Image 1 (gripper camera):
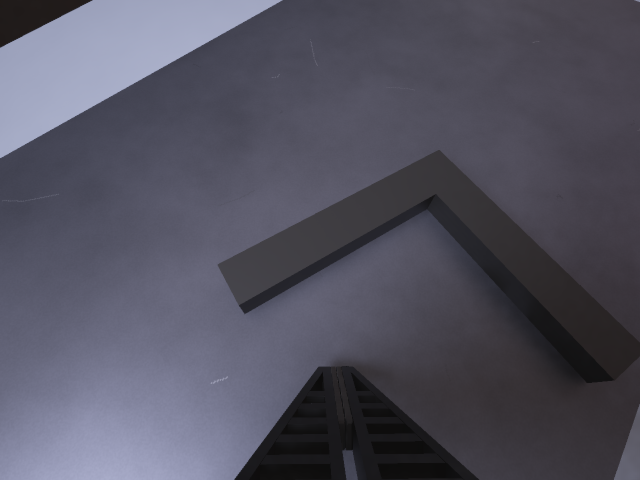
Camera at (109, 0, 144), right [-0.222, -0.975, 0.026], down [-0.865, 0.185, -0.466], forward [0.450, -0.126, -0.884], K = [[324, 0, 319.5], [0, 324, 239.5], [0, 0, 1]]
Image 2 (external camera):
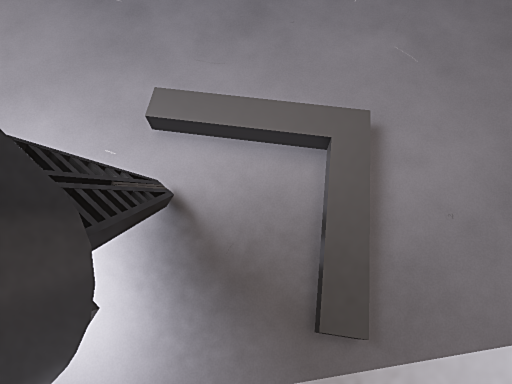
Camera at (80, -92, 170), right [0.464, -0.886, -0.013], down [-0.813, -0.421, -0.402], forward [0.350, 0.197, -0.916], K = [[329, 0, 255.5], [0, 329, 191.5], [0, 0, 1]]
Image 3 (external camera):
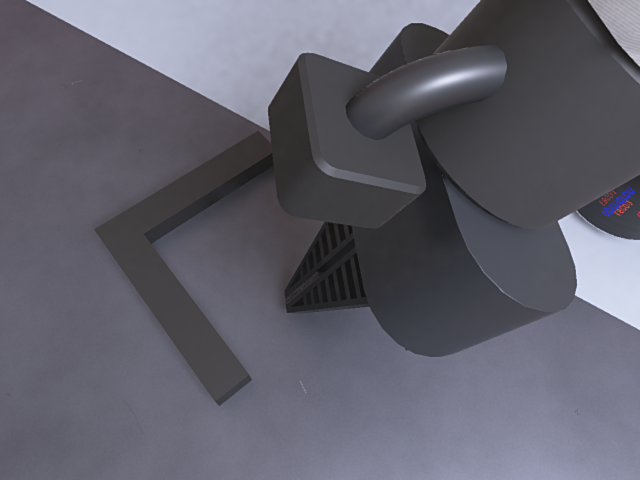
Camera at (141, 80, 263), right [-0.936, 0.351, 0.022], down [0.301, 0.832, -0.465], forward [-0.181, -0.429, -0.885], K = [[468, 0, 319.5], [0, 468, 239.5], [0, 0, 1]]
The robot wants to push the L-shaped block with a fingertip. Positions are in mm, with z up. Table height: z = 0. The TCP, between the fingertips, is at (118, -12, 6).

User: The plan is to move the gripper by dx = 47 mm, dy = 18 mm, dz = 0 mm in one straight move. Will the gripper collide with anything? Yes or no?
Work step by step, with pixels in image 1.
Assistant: Path of the gripper's tip: (335, 376) to (271, 277)
Height above the table: 6 mm to 6 mm
After 37 mm, a finger hits the L-shaped block at (271, 291).
Answer: Yes

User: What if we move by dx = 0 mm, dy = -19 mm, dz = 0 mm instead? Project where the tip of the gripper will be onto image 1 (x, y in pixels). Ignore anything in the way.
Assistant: (382, 365)

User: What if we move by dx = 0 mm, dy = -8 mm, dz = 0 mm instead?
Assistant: (354, 372)

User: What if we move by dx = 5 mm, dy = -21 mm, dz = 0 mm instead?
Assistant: (383, 352)

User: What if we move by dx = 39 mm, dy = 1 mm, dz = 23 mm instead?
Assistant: (312, 265)

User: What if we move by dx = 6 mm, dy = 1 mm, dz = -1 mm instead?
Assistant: (329, 362)

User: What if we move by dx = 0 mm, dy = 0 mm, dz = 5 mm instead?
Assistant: (336, 375)
